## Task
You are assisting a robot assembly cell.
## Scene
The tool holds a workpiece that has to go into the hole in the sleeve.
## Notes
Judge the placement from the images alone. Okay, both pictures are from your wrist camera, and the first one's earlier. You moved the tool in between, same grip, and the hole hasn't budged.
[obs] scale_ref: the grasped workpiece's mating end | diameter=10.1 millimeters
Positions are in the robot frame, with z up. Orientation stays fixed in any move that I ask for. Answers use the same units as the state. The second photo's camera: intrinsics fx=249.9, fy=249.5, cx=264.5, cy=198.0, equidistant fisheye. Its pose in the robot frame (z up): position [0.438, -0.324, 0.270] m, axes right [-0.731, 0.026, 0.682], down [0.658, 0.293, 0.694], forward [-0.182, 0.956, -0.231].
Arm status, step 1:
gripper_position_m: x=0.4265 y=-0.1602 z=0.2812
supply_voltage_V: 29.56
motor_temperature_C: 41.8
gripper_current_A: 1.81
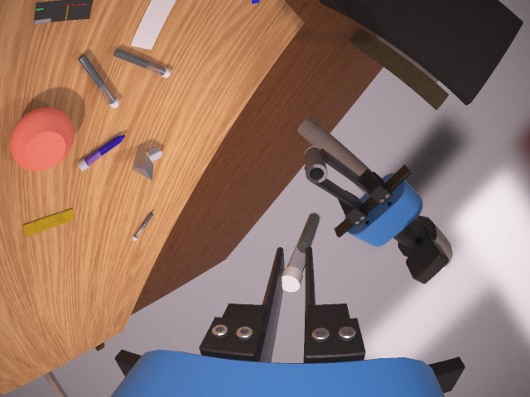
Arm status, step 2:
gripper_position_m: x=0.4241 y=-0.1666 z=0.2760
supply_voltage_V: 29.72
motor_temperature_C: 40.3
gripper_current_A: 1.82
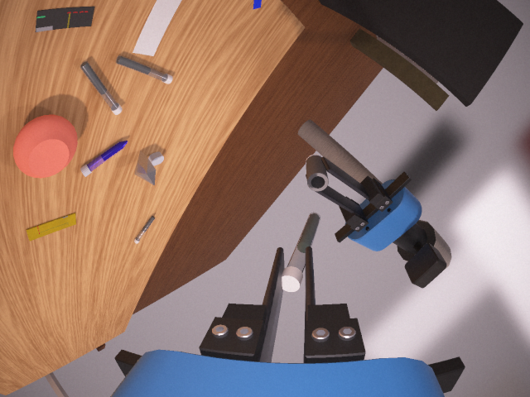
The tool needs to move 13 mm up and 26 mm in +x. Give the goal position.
x=0.4501 y=-0.1666 z=0.2890
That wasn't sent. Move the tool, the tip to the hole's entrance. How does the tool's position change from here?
x=-0.0263 y=0.0045 z=-0.0200
